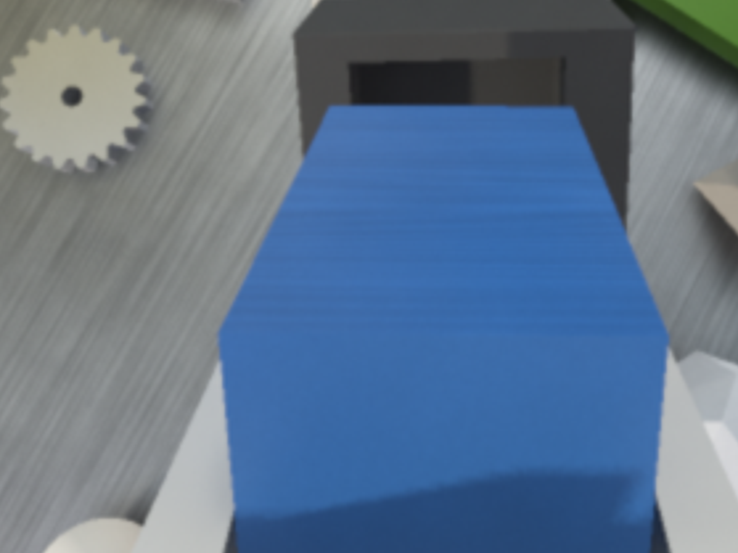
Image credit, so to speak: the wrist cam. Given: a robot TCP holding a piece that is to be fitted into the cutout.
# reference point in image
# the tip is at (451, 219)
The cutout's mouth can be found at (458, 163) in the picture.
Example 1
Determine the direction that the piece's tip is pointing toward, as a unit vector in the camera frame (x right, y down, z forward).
[0.01, -0.35, 0.94]
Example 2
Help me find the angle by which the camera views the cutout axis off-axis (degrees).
18.3°
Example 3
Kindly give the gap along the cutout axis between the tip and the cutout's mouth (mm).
25.9 mm
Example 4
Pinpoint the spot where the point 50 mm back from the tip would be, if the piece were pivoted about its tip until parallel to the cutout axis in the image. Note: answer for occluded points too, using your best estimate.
(452, 365)
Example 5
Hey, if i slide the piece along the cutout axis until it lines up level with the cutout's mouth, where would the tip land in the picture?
(450, 171)
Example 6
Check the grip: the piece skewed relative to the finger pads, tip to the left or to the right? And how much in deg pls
Right, 0.8°
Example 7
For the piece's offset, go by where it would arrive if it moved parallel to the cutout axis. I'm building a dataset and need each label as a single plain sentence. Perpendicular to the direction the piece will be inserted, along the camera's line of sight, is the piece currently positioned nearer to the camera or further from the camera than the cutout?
It is positioned further from the camera.
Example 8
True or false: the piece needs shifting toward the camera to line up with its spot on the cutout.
True
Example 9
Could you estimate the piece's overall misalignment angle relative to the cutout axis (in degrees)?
0.8°
